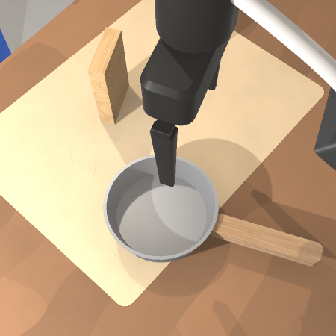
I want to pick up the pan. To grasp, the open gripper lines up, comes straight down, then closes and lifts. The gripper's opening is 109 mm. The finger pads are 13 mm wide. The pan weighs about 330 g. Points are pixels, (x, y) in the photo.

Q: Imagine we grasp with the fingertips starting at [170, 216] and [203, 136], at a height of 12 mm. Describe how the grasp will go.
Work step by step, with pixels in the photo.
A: Way in: clear.
The fingers overlap it by 21 mm from their tips.
Width at the pads: 10 mm
Once gripped, the pads press on it about 10° from head-on.
Weight: about 330 g
Center of mass: [170, 215], 54 mm horizontally from the middle of where it's gripped
That's more twist than the pads can resist.
Answer: It swings in the fingers, since they grip too far from its center of mass.
